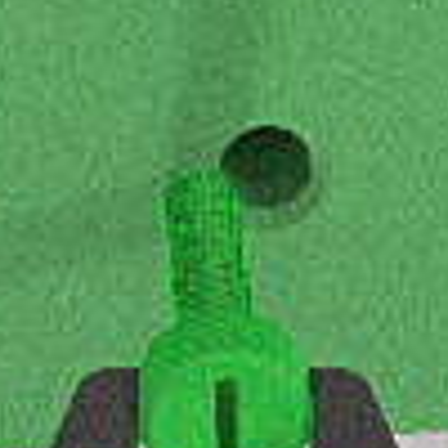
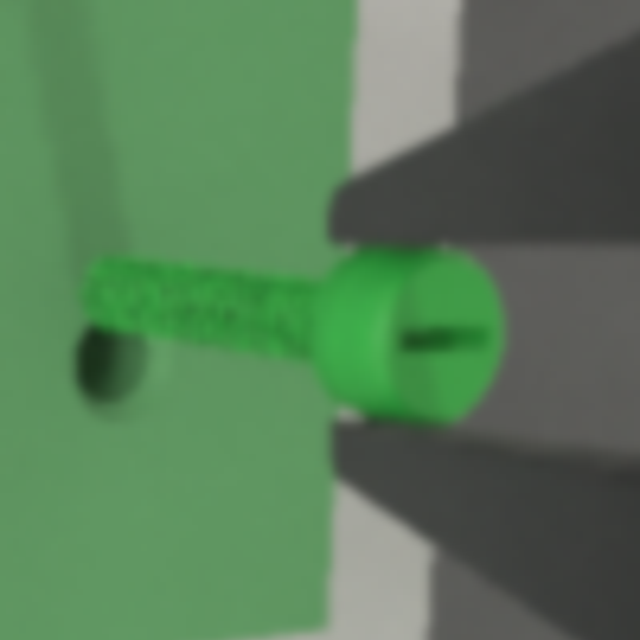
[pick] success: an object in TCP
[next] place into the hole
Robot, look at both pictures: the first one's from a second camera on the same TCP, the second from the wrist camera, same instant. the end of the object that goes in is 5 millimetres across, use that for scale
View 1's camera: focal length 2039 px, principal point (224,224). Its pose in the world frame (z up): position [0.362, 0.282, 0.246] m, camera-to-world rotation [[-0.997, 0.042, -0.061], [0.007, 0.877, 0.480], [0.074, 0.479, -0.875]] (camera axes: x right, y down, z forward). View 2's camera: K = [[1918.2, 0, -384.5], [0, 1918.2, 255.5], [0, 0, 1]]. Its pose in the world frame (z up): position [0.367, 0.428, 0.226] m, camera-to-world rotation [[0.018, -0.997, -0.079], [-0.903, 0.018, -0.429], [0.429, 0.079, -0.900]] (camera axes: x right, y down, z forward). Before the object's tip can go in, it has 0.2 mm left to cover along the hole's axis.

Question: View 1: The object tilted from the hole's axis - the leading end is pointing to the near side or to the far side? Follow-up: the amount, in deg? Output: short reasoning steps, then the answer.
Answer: If it were straight, the object would be seen about 28° from end-on
It's seen about 28° from end-on
Its back end leans 28 - 28 = 0°
So: 0°
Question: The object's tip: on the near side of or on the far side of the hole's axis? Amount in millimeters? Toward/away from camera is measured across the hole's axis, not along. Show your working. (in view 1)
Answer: View 1: leading end at (198,199), hole at (267,175)
View 2: leading end at (109,291), hole at (123,360)
Let g be the gap along the axis, d the offset away from view 1's camera, and s the offset to the right in view 1
s ≈ -4.7 mm
In view 1 it looks 0.7 mm out along the axis: 0.47 g + 0.88 d + 0.03 s = 0.7
In view 2 it looks -1.7 mm out along the axis: 0.66 g - 0.71 d + 0.25 s = -1.7
Solving: g = 0.1 mm, d = 0.9 mm
So: 0.9 mm to the far side
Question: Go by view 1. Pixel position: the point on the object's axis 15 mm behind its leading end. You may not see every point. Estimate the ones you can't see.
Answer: (213,317)
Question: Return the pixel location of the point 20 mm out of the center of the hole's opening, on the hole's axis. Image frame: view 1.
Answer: (299,335)
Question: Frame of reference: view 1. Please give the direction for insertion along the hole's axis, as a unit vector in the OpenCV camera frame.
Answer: [-0.07, -0.48, 0.87]
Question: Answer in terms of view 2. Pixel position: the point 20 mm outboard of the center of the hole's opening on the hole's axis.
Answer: (360,405)
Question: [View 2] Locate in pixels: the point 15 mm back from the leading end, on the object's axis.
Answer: (280,315)
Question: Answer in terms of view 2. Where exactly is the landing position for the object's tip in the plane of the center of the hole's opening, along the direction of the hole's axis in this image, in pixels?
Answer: (107,291)
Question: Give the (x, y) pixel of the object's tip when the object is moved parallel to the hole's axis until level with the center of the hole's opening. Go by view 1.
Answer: (198,198)
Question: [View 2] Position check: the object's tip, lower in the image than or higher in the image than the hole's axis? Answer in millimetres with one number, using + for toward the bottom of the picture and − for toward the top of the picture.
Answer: -4.3
